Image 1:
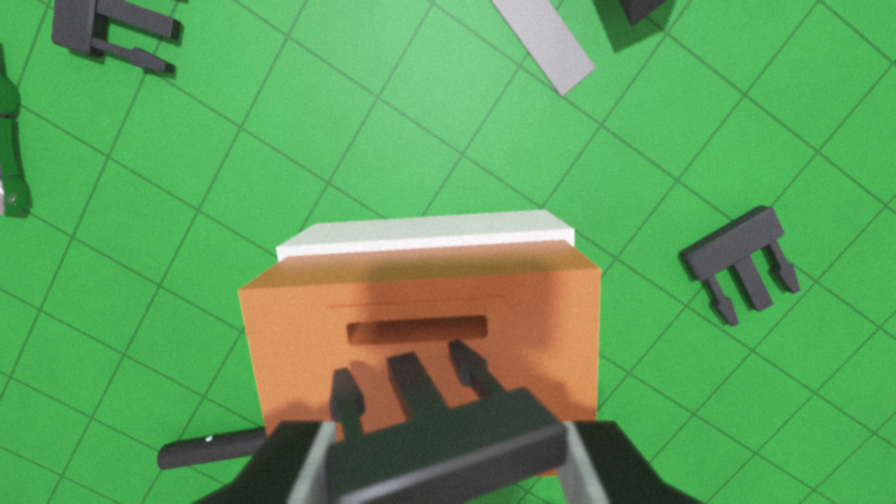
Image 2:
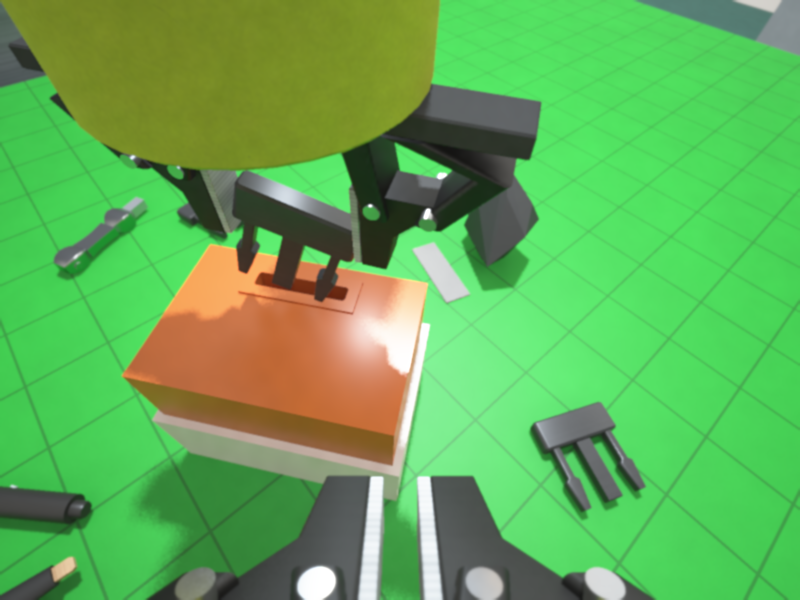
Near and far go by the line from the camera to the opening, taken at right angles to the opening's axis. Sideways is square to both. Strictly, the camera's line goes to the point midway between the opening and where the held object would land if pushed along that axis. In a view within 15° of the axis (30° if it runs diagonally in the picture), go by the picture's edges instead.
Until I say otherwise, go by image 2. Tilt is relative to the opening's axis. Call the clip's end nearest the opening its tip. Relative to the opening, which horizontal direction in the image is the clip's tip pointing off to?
Left

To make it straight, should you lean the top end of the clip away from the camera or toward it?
away

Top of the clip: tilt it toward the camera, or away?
Away

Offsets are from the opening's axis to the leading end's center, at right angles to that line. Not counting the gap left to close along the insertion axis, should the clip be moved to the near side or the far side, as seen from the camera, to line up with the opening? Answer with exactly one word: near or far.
far

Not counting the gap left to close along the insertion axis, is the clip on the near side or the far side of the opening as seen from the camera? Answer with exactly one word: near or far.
near

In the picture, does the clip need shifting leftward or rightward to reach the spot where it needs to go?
It needs shifting rightward.

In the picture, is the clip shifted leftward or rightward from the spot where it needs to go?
It's shifted leftward.

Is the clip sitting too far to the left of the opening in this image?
Yes

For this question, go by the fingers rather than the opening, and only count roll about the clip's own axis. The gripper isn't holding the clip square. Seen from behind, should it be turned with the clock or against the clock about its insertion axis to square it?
It should be turned with the clock.

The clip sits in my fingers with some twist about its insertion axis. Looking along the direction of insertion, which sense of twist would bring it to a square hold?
Clockwise
